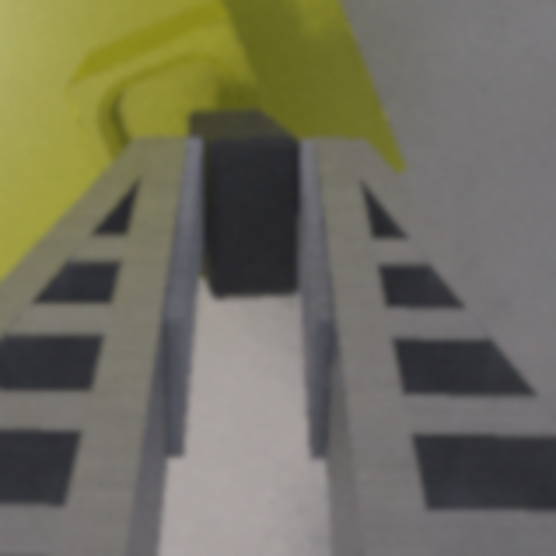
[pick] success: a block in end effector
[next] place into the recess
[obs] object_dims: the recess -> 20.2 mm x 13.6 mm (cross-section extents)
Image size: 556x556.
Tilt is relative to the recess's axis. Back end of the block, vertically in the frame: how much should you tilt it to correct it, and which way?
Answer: 3°, down

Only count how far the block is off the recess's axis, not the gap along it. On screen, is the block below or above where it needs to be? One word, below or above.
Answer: below

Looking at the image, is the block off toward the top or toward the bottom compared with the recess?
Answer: It's off toward the bottom of the image.

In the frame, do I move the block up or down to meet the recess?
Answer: up

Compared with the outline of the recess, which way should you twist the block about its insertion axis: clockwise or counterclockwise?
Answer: Twist it counterclockwise.

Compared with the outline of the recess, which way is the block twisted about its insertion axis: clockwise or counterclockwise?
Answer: It's twisted clockwise.

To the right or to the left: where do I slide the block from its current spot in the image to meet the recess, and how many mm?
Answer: To the left, 3.7 mm

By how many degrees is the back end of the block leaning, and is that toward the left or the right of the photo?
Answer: 6°, toward the right.
